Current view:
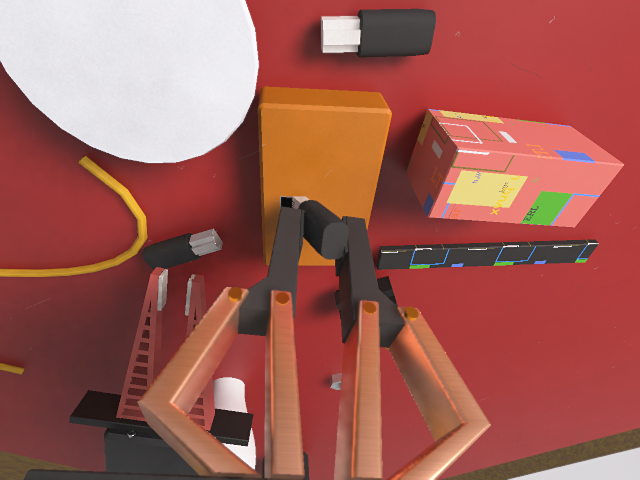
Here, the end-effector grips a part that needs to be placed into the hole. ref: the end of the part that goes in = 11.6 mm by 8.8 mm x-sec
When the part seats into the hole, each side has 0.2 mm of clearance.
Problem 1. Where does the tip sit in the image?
[298, 207]
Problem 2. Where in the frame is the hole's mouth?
[287, 206]
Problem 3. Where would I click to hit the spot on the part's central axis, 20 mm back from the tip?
[312, 220]
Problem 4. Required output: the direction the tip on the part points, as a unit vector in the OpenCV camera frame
[-0.38, -0.37, 0.85]
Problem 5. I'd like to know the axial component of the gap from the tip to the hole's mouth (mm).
4.5
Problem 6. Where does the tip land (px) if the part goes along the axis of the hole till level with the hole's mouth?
[297, 202]
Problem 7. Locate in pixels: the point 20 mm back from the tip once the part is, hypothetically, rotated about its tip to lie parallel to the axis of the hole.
[299, 234]
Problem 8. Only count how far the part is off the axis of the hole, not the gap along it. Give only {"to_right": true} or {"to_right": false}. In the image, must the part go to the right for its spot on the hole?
{"to_right": false}
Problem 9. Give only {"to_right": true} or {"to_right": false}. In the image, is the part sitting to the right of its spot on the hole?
{"to_right": true}
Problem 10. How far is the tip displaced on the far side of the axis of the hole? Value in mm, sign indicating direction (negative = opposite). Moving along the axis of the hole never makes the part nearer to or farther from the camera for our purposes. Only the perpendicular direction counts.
-2.7
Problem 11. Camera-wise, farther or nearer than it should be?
Nearer
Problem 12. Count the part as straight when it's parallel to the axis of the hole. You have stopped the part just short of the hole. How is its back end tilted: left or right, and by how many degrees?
Right, 17.4°
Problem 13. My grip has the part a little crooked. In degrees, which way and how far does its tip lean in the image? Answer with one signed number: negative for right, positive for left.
17.4°
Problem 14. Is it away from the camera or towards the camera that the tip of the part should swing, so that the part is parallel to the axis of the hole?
Towards
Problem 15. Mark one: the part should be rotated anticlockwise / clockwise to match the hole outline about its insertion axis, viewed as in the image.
anticlockwise
